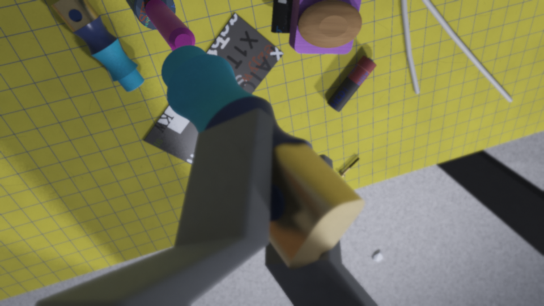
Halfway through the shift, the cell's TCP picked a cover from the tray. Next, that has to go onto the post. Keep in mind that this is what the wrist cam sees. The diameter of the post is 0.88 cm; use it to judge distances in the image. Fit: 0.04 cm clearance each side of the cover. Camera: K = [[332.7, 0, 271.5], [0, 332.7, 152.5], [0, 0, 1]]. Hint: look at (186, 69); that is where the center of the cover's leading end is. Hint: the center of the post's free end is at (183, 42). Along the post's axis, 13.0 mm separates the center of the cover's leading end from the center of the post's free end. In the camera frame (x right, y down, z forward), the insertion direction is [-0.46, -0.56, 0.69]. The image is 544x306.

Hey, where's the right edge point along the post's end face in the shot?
(192, 41)

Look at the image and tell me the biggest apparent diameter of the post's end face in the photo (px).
17 px

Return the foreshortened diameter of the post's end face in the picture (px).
17 px

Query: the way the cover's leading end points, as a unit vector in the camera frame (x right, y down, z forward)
[-0.55, -0.63, 0.55]

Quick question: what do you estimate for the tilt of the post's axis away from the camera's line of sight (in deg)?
24°

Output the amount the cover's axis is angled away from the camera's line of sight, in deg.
37°

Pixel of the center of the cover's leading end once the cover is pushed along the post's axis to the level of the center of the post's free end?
(174, 53)

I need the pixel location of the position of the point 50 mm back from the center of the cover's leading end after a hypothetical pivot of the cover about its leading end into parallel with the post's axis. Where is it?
(258, 167)

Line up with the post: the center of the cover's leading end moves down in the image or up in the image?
Up

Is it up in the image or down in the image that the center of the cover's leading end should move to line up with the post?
Up

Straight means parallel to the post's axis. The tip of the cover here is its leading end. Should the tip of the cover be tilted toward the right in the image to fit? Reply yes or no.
yes

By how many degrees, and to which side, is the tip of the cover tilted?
6° to the left

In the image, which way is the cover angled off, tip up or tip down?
Tip up
